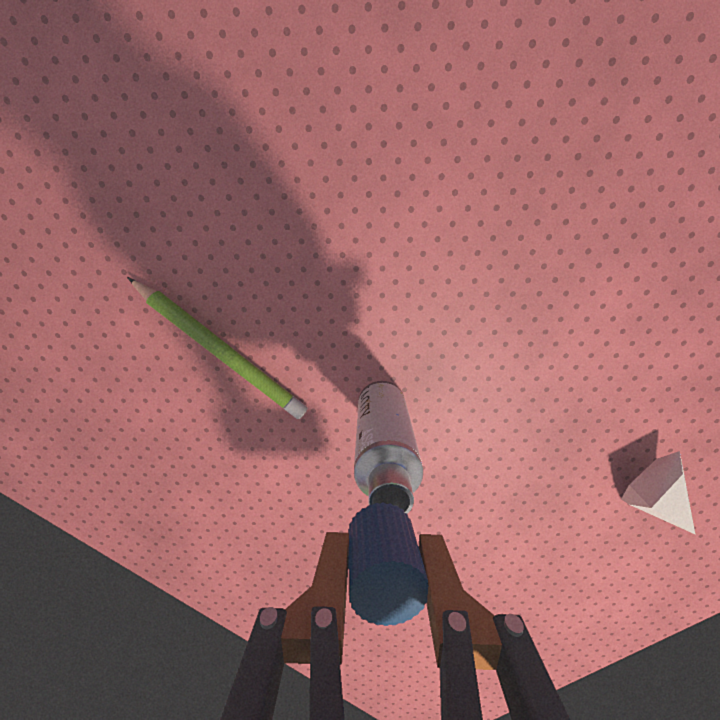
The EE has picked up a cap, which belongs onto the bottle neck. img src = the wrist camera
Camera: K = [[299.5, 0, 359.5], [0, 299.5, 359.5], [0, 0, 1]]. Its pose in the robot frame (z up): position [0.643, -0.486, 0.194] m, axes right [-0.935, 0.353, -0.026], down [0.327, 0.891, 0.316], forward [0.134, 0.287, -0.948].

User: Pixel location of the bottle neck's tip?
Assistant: (391,502)
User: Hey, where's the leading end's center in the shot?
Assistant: (380,530)
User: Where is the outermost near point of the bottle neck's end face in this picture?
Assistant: (390,483)
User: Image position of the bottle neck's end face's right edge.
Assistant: (414,501)
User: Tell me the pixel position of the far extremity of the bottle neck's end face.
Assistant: (392,519)
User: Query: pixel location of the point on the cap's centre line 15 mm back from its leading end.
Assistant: (385,564)
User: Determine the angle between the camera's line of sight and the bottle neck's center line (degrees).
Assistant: 44
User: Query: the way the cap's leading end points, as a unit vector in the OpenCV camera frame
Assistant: [-0.04, -0.23, 0.97]
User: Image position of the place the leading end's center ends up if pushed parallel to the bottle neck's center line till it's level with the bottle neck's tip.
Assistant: (379,510)
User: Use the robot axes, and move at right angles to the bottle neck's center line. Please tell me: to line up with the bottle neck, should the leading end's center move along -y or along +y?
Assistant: -y
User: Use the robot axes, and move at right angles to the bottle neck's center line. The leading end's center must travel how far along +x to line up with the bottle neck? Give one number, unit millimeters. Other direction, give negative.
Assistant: -6
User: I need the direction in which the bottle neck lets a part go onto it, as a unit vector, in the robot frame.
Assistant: [0.00, 0.00, -1.00]
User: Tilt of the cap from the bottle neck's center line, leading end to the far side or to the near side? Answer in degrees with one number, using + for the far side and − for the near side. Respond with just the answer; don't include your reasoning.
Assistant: +5
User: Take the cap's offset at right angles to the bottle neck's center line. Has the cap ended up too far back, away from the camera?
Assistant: Yes
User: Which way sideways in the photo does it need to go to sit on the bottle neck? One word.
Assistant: right
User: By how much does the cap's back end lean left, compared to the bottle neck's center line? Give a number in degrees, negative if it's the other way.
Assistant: -4
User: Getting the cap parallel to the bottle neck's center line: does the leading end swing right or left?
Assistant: right
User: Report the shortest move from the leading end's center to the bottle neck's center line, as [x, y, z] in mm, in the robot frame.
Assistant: [-6.2, -2.8, 0.0]
